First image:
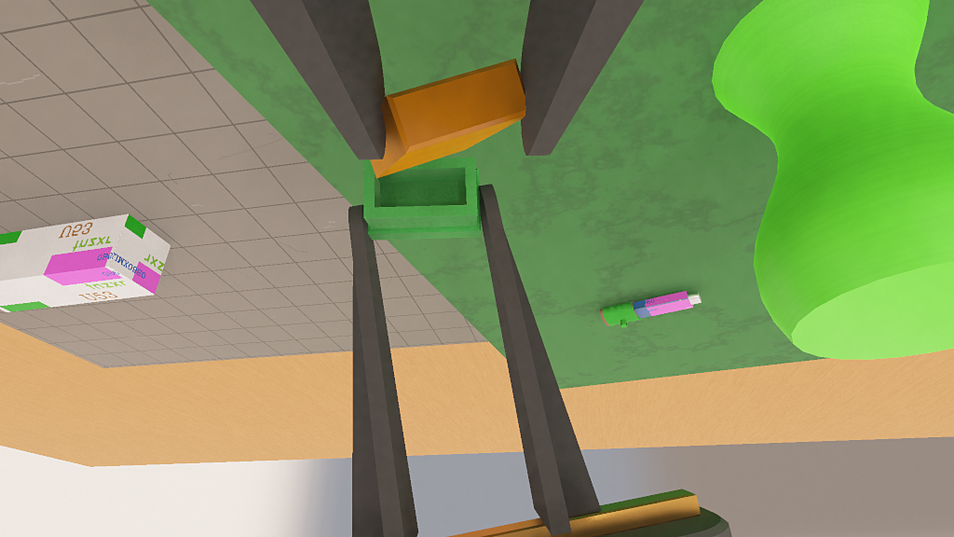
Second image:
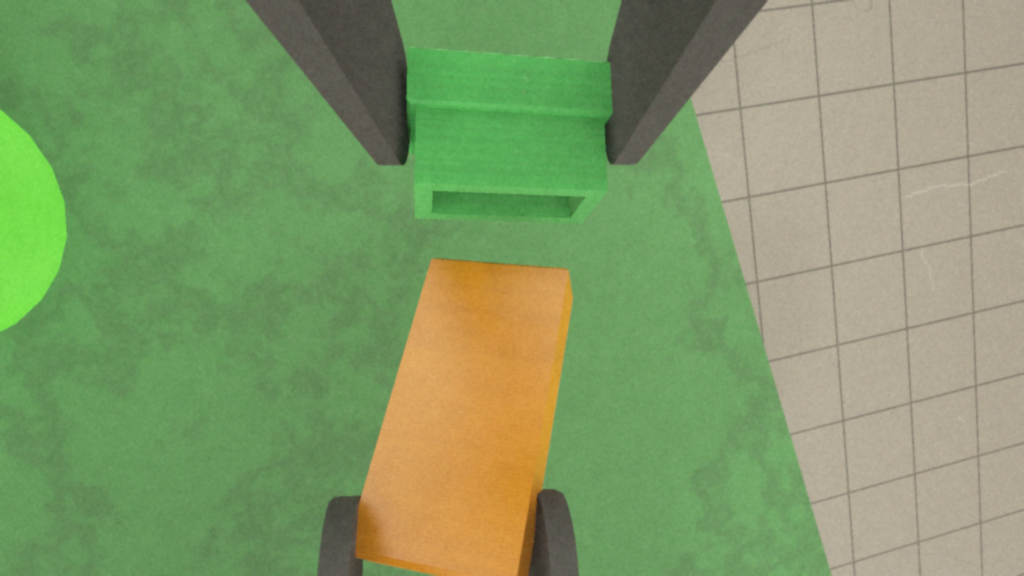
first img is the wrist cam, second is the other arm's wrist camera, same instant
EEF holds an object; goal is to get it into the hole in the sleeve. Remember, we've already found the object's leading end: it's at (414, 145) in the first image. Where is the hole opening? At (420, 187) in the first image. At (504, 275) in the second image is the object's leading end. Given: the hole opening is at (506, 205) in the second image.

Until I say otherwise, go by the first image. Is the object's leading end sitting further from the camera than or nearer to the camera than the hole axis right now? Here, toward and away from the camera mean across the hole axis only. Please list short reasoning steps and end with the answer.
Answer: The first image: tip at (414, 145), hole at (420, 187)
The second image: tip at (504, 275), hole at (506, 205)
Let g be the gap along the axis, d the offset away from the first image's camera, and s the offset to the right in the first image
s ≈ 1.0 mm
In the first image it looks 11.2 mm out along the axis: 0.31 g + 0.95 d - 0.01 s = 11.2
In the second image it looks 13.0 mm out along the axis: 0.94 g + 0.35 d + 0.02 s = 13.0
Solving: g = 10.7 mm, d = 8.3 mm
Answer: Further
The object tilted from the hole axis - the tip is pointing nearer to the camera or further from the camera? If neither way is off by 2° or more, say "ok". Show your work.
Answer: Tip at (414, 145)
50 mm back along its center line: (460, 106)
If it were straight, that would be at (392, 42)
The difference has a component of 67.9 px nearer to the camera
At about 5.1 px/mm, that's 67.9 / 5.1 = 13.3 mm
Its tail end leans asin(13.3 / 50) = 15° that way, so its tip points further from the camera
Answer: Further
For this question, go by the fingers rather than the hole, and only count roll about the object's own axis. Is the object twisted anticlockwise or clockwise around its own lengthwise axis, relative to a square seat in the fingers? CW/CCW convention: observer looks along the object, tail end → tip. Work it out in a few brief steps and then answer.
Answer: Across its tip, its midline runs from (409, 129) to (420, 161)
Square in the fingers, that would run from (414, 129) to (415, 161)
So it's rolled about 18° anticlockwise
Answer: Anticlockwise
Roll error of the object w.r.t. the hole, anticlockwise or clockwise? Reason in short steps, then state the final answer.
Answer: Across its tip, its midline runs from (409, 129) to (420, 161)
Matched to the hole, that would run from (414, 129) to (414, 161)
So it's rolled about 19° anticlockwise
Answer: Anticlockwise
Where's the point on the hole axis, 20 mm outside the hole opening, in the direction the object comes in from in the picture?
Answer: (414, 163)
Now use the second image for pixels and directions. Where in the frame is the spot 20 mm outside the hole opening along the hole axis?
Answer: (508, 315)
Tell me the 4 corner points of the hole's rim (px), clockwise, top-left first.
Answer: (432, 190), (585, 196), (570, 218), (431, 213)
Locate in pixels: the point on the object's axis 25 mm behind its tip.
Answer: (475, 401)
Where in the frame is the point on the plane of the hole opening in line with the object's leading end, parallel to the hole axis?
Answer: (503, 220)
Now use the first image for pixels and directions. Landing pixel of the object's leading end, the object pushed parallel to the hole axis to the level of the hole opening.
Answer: (417, 159)
